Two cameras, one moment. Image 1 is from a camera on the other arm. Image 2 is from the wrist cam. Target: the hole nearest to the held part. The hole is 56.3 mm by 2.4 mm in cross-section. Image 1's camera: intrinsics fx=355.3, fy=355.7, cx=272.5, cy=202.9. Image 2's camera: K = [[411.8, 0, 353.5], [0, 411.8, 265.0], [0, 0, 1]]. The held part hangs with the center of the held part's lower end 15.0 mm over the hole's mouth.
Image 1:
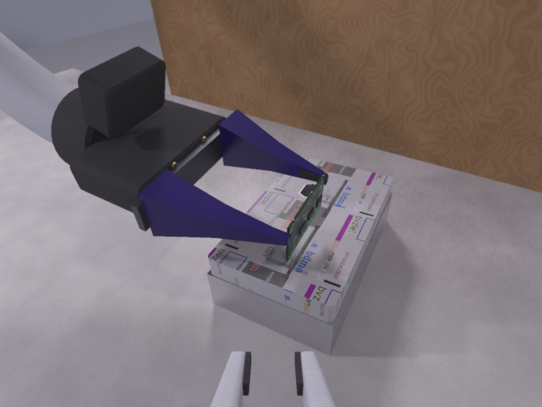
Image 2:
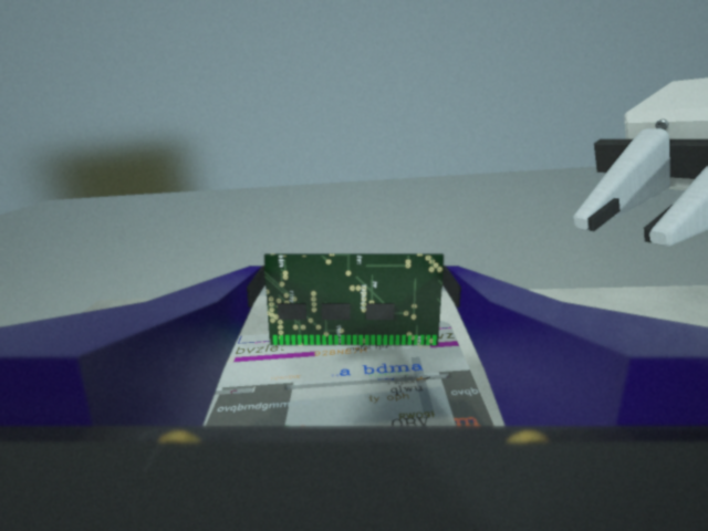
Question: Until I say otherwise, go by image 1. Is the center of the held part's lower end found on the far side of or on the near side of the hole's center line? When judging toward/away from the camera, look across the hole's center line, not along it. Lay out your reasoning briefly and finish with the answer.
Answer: Image 1: lower end at (304, 231), hole at (302, 250)
Image 2: lower end at (354, 345), hole at (367, 380)
Let g be the gap along the axis, d the offset away from image 1's camera, and s the offset to the right in image 1
s ≈ 1.0 mm
In image 1 it looks 12.8 mm out along the axis: 0.7 g + 0.71 d = 12.8
In image 2 it looks 11.7 mm out along the axis: 0.79 g - 0.23 d + 0.57 s = 11.7
Solving: g = 15.0 mm, d = 3.2 mm
Answer: far side

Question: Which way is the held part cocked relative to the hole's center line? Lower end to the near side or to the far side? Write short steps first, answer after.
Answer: Lower end at (304, 231)
30 mm back along its center line: (307, 199)
If it were straight, that would be at (305, 196)
The difference has a component of 3.3 px to the near side
At about 0.96 px/mm, that's 3.3 / 0.96 = 3.4 mm
Its top leans asin(3.4 / 30) = 7° that way, so its lower end points to the far side
Answer: far side

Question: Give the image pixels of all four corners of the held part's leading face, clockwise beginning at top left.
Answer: (318, 206), (320, 207), (288, 260), (286, 259)

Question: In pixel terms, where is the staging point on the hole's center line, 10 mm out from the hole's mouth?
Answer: (302, 239)

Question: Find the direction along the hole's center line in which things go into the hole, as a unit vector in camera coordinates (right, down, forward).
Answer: [0.04, 0.79, 0.61]

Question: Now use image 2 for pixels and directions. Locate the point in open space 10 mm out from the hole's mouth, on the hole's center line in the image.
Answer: (365, 356)

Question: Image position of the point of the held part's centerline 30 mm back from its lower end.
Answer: (354, 257)

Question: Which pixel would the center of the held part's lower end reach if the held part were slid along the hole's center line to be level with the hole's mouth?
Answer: (357, 381)

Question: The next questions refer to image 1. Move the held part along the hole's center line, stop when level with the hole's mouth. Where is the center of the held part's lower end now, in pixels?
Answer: (304, 247)

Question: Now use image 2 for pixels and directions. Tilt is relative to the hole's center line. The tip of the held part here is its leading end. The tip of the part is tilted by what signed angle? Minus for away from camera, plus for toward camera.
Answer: +5°

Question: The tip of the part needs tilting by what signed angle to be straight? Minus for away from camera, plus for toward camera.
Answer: -5°
